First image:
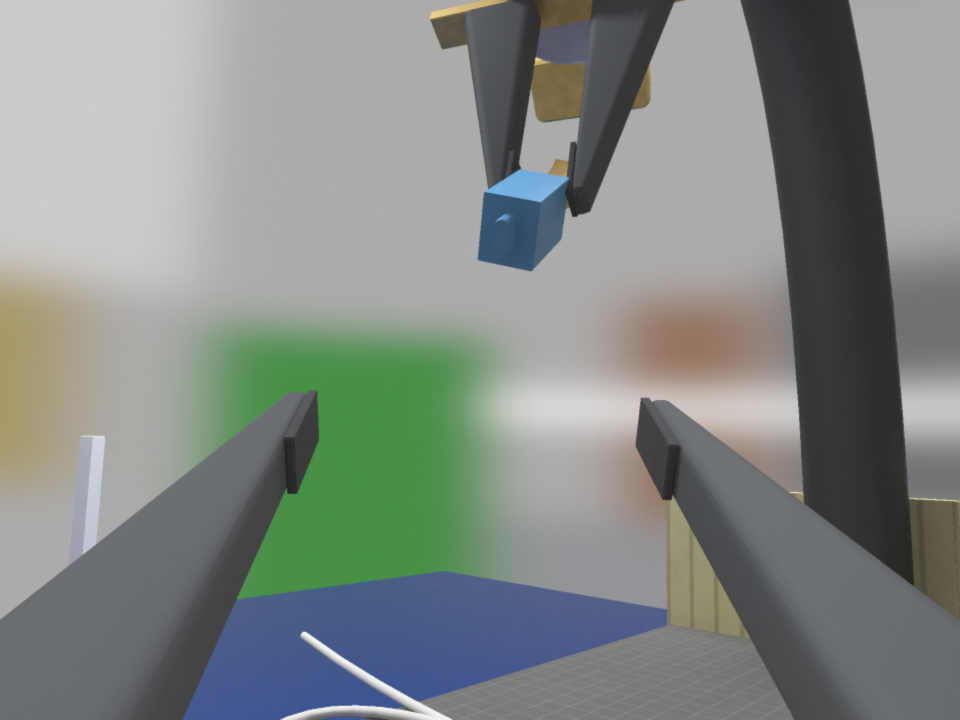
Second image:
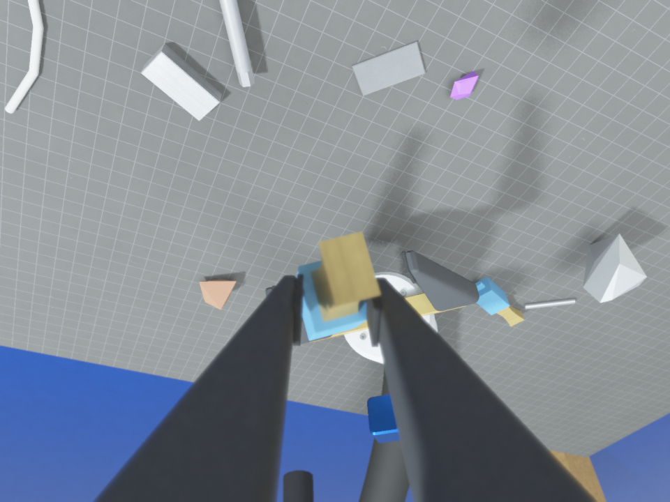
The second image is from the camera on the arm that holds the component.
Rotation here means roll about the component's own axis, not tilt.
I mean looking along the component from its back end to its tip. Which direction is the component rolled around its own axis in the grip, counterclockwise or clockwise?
counterclockwise

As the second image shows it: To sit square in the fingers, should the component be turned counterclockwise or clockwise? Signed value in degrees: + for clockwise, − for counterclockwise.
16
